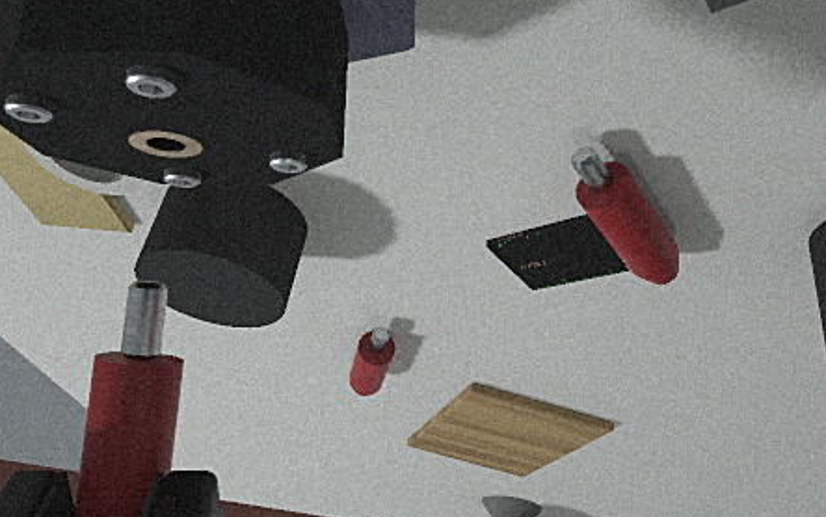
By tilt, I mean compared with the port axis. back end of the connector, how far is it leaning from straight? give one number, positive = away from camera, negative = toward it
+13°
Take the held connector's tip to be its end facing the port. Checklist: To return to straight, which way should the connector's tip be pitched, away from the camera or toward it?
The tip should be pitched 13° away from the camera.
